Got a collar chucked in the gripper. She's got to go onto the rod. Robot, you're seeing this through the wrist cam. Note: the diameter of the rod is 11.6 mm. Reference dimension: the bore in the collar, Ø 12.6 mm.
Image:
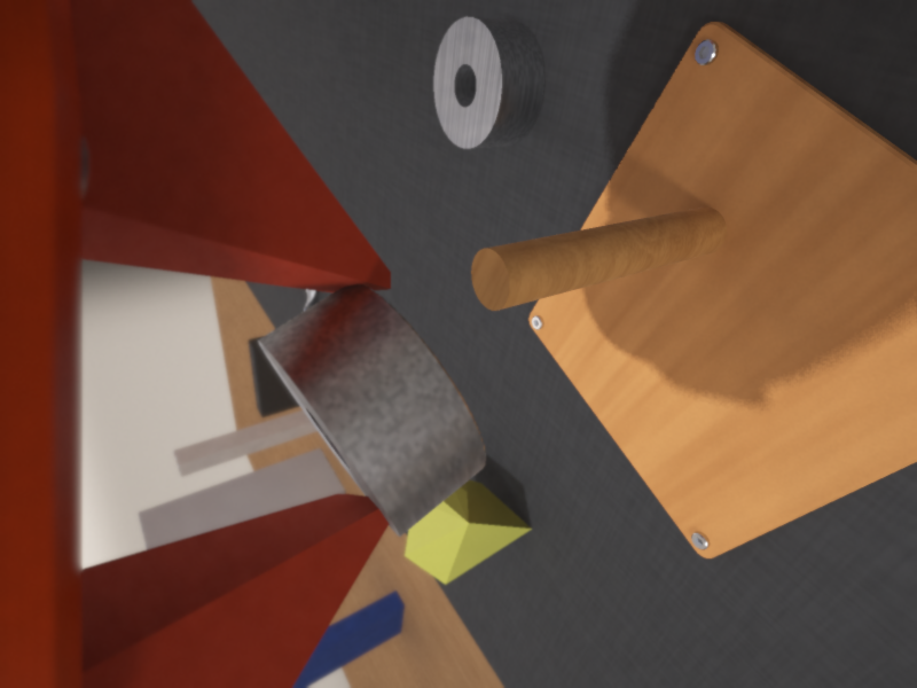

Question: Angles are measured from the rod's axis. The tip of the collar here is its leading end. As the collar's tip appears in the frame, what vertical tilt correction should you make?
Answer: Tip tilted down
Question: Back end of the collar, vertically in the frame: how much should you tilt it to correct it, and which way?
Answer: 19°, up
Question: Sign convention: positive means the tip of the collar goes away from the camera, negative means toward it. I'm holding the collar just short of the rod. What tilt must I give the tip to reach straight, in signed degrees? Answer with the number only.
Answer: 10
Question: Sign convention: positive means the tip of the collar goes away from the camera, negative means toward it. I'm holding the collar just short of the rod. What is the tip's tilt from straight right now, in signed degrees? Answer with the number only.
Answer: -10
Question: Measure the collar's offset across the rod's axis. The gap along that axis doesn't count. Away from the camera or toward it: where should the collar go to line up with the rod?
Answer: Toward it
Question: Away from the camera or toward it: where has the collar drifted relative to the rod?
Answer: Away from it
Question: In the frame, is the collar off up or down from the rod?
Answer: down
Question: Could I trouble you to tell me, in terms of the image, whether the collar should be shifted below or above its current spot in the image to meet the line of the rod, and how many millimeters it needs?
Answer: Above, 13 mm
